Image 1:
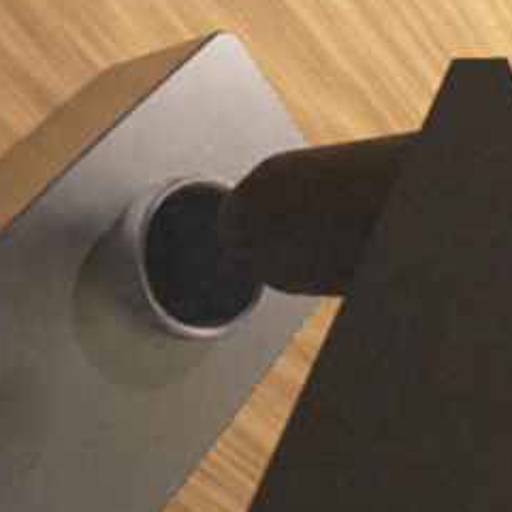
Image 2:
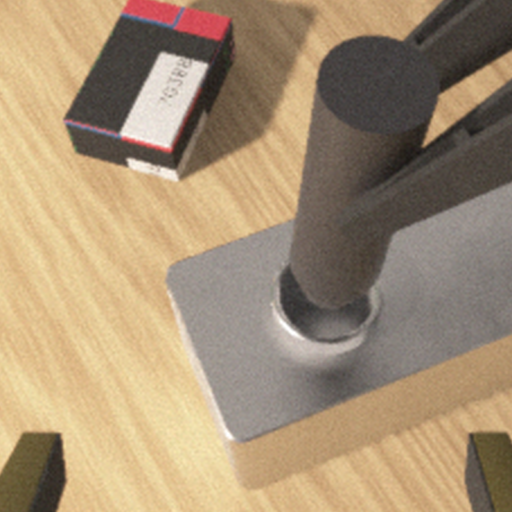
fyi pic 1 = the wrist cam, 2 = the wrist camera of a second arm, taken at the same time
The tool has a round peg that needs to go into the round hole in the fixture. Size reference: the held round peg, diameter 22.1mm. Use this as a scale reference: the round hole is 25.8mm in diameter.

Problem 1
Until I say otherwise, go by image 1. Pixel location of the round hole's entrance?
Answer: (208, 257)

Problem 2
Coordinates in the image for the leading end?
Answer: (250, 224)

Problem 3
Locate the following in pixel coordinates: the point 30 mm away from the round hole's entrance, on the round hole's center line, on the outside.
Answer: (320, 255)

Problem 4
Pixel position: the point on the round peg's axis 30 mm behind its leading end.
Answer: (366, 219)

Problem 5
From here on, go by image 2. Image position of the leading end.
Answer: (329, 284)

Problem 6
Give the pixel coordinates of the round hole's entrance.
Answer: (327, 292)

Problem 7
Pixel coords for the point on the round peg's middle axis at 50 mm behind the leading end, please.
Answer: (356, 175)

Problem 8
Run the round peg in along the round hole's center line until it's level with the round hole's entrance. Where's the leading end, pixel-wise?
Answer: (329, 312)

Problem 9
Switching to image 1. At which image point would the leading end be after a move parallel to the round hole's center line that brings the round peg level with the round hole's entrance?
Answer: (196, 227)

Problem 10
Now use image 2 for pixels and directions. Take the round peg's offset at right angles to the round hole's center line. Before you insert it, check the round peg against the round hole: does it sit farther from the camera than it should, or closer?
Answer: Closer

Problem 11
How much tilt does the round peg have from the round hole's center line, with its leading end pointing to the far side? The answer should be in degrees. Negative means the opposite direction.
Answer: +1

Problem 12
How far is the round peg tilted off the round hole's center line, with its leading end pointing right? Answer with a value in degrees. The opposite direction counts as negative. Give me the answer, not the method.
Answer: -6

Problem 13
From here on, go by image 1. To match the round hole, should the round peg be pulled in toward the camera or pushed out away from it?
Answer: Pushed out
